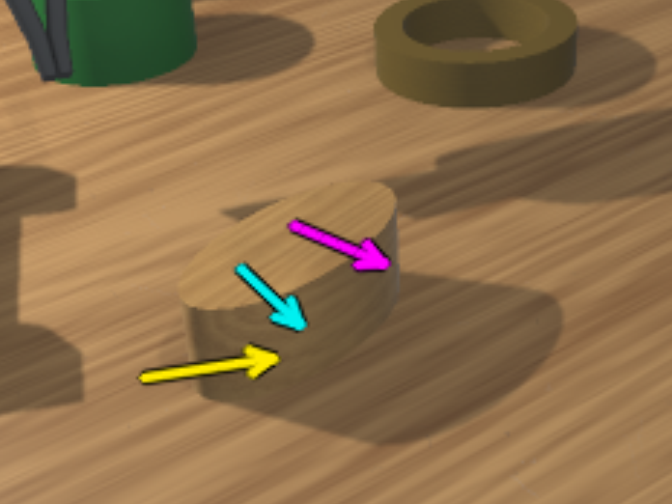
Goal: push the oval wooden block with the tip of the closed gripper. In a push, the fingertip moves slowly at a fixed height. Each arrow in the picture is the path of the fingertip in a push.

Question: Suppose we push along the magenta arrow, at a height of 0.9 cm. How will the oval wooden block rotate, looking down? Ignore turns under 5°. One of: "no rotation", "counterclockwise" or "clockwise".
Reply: clockwise
